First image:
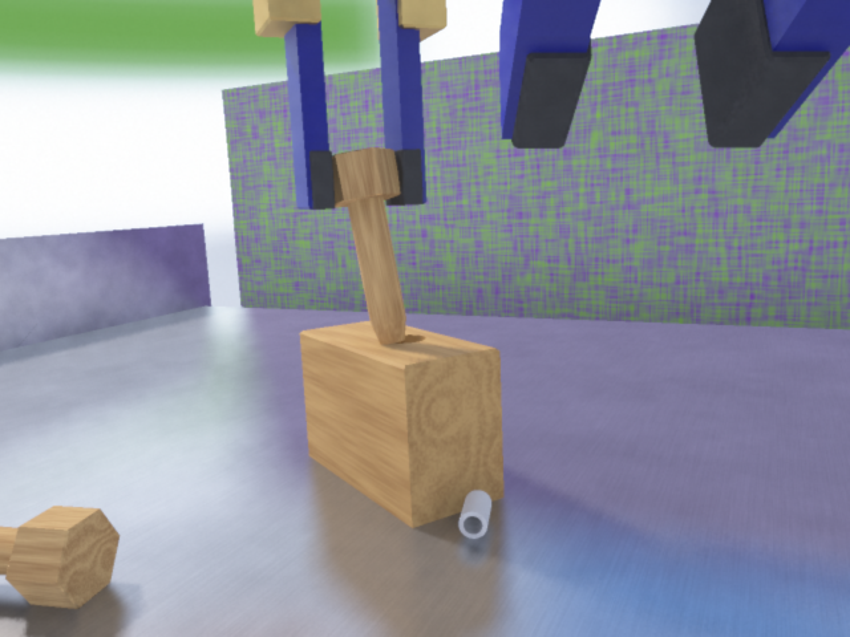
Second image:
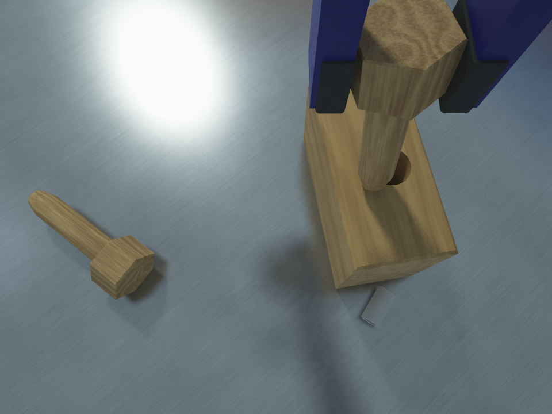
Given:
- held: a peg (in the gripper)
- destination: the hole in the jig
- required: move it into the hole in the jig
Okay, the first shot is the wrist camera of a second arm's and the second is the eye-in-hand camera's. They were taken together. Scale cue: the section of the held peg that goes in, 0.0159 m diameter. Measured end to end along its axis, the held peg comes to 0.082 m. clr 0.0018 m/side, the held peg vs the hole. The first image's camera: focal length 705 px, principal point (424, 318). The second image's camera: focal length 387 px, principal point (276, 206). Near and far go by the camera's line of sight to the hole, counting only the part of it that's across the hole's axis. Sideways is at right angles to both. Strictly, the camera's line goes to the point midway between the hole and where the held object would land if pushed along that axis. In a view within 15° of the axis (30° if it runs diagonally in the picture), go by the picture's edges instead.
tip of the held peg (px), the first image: (392, 341)
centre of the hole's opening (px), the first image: (404, 338)
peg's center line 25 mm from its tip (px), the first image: (381, 286)
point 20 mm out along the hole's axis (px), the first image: (402, 295)
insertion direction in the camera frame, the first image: [0.04, 0.98, 0.17]
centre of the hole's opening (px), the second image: (390, 166)
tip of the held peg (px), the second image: (373, 181)
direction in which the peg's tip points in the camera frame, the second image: [0.11, 0.45, 0.89]
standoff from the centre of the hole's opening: 1.1 mm
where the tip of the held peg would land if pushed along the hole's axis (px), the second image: (372, 181)
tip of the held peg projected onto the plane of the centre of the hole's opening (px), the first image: (392, 344)

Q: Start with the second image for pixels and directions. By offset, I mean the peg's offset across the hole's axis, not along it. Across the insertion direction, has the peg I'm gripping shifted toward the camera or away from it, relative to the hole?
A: It has shifted toward the camera.

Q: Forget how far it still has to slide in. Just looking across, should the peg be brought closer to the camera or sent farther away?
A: farther away

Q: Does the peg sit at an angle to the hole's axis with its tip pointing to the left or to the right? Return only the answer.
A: right

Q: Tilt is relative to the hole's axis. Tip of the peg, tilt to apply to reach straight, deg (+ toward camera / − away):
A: -4°

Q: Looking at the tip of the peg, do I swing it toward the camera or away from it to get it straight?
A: Away

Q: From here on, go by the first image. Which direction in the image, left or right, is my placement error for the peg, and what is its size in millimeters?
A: Left, 5.5 mm

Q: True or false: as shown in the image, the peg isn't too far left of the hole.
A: False

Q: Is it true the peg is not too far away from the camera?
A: Yes

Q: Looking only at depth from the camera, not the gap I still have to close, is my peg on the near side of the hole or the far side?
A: It's on the near side.
